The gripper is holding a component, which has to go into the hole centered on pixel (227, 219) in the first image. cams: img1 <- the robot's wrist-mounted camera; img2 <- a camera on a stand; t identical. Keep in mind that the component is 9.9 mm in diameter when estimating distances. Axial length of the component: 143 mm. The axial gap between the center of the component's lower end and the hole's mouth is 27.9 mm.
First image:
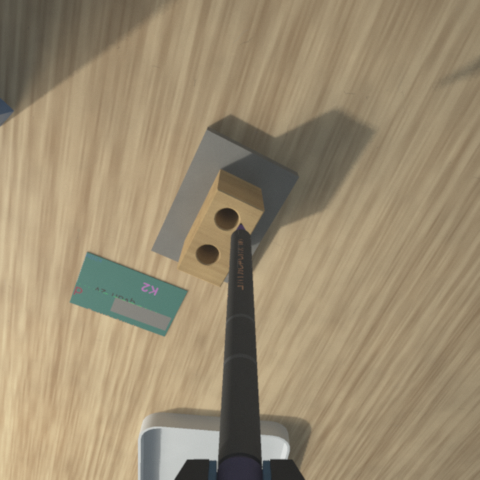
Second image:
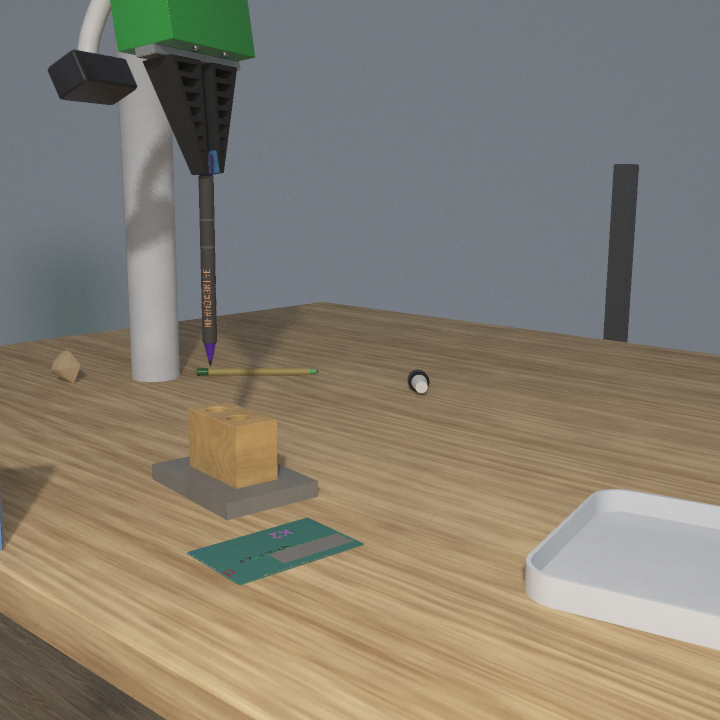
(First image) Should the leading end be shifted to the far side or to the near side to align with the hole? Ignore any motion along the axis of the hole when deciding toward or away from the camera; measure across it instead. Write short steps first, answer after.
The first image: leading end at [240, 223], hole at [227, 219]
The second image: leading end at [210, 366], hole at [216, 409]
Let g be the gap along the axis, d the offset away from the first image's camera, and s the offset to the right in the first image
s ≈ 7.9 mm
In the first image it looks 1.8 mm out along the axis: 0.4 g + 0.91 d - 0.04 s = 1.8
In the second image it looks 30.1 mm out along the axis: 0.97 g - 0.14 d + 0.2 s = 30.1
Solving: g = 28.0 mm, d = -10.0 mm
Answer: far side
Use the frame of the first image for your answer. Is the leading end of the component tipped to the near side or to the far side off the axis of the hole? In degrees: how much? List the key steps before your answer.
Leading end at [240, 223]
50 mm back along its center line: [240, 274]
If it were straight, that would be at [241, 274]
The difference has a component of 0.5 px to the far side
At about 2.08 px/mm, that's 0.5 / 2.08 = 0.2 mm
Its tail end leans asin(0.2 / 50) = 0° that way
Answer: 0 deg
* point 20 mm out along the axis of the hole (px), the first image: [226, 233]
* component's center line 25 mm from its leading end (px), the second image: [209, 330]
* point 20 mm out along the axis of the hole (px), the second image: [216, 380]
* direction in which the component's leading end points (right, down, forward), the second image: [-0.01, 0.98, 0.20]
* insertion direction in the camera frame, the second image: [-0.01, 0.98, 0.20]
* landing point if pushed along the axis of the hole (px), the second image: [211, 405]
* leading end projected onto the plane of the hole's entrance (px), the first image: [240, 204]
